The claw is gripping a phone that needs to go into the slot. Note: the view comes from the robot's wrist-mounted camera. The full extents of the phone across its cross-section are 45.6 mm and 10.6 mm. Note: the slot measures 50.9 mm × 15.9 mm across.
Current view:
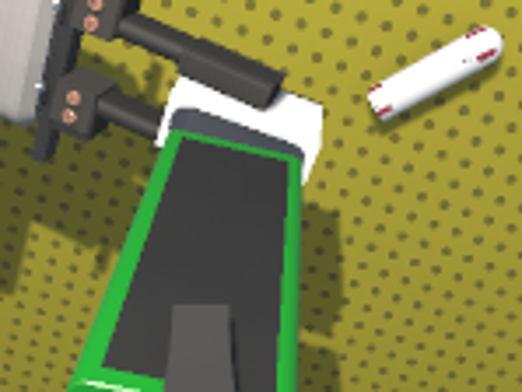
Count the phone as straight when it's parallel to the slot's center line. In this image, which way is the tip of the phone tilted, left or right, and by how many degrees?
Left, 2 degrees
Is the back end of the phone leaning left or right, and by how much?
Right, 2°
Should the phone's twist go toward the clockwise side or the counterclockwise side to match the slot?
clockwise
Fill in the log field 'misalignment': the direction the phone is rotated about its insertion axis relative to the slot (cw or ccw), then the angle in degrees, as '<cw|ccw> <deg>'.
ccw 7
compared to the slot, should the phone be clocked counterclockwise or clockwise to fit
clockwise
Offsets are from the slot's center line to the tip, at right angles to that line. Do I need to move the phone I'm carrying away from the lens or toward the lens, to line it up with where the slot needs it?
I need to move it away from the lens.
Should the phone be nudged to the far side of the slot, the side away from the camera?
Yes
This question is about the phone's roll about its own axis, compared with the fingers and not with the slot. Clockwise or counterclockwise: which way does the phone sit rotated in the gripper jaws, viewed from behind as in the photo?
Clockwise
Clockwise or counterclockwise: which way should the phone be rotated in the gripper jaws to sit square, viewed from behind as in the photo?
Counterclockwise
